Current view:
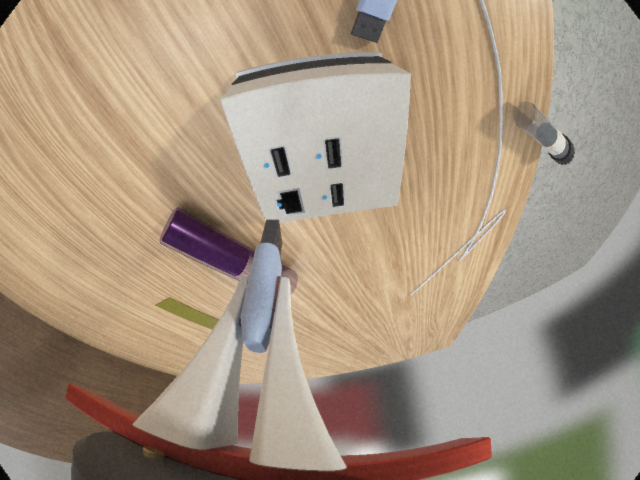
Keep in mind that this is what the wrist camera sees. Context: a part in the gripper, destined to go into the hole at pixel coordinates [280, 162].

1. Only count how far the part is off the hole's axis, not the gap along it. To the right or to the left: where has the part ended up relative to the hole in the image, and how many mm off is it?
To the left, 1.0 mm

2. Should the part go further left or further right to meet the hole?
right

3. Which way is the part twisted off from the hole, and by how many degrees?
Clockwise, 8°

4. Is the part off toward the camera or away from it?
away

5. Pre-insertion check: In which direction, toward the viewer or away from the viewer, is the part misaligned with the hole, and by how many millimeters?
Away from the viewer, 15.9 mm

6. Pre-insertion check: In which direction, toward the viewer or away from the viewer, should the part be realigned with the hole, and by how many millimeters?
Toward the viewer, 15.9 mm

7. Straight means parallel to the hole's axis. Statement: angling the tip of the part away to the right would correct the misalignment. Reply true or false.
false

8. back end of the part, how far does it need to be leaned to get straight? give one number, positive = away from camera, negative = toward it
+4°
